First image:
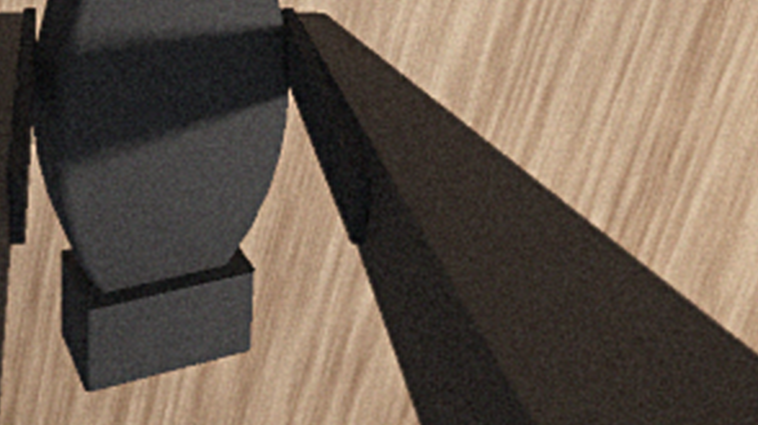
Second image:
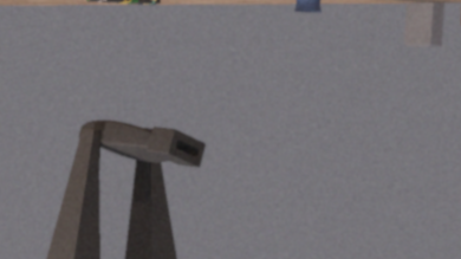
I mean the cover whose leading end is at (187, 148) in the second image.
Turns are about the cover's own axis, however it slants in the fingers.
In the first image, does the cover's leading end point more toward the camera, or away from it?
away

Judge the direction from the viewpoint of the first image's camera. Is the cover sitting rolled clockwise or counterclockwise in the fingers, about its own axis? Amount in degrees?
counterclockwise, 18°

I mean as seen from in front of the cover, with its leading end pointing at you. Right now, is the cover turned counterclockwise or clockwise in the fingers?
clockwise

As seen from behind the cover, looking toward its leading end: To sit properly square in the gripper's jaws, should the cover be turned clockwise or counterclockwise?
clockwise

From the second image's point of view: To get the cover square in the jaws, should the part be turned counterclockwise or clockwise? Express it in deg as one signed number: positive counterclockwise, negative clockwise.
18
